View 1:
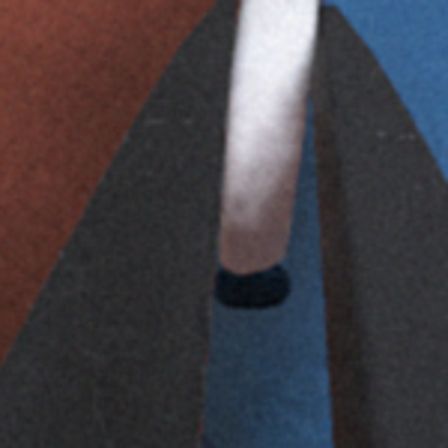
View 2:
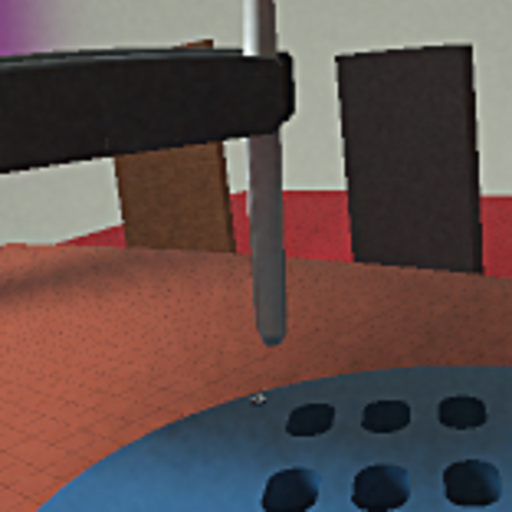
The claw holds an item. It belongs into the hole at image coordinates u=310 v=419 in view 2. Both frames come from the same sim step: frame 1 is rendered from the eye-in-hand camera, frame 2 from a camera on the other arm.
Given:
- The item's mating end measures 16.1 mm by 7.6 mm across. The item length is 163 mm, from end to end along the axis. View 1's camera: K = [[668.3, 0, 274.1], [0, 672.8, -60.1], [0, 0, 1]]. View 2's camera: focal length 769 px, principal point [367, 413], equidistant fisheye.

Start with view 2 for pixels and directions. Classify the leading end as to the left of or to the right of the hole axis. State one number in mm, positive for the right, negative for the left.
-7.6
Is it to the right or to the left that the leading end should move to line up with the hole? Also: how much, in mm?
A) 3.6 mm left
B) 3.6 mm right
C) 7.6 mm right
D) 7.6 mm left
C
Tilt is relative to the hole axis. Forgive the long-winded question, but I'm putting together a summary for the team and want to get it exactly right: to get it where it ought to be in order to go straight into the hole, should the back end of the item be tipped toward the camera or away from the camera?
Away
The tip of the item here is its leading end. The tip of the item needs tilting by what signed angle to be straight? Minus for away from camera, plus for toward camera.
+6°
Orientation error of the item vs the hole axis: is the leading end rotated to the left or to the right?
left
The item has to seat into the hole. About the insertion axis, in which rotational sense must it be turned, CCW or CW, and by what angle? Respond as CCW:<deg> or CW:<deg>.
CW:16
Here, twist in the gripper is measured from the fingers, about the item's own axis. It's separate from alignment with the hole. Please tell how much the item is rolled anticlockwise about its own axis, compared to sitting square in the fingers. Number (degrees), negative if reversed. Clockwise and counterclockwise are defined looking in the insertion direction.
16
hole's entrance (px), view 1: [251, 284]
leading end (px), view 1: [251, 262]
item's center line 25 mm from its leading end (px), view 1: [259, 189]
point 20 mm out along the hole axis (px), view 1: [249, 241]
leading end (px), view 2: [271, 338]
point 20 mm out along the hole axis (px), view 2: [302, 349]
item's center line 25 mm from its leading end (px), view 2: [266, 245]
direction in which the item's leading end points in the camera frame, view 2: [-0.01, 0.87, 0.50]
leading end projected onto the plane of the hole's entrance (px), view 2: [282, 422]
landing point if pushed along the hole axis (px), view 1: [254, 314]
